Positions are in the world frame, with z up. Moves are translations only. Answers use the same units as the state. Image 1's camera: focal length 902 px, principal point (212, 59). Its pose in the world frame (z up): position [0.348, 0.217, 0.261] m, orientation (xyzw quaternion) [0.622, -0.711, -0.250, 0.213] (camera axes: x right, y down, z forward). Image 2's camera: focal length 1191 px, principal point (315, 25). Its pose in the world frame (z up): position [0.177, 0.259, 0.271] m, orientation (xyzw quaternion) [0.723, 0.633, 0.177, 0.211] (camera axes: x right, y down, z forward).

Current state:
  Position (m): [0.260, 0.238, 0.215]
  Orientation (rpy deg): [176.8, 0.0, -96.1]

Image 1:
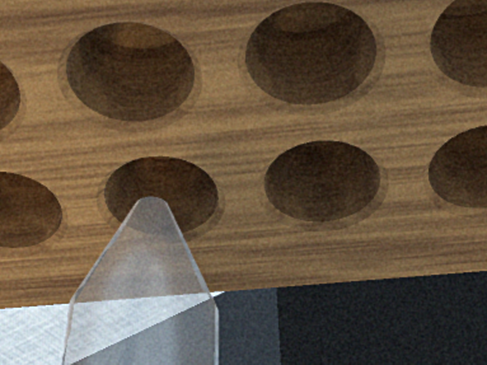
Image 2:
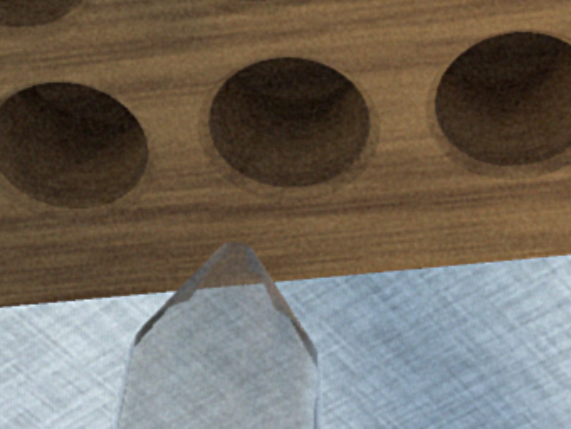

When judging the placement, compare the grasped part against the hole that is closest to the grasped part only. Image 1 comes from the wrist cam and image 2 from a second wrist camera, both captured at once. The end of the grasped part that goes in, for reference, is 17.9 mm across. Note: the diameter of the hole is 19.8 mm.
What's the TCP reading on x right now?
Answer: 0.260
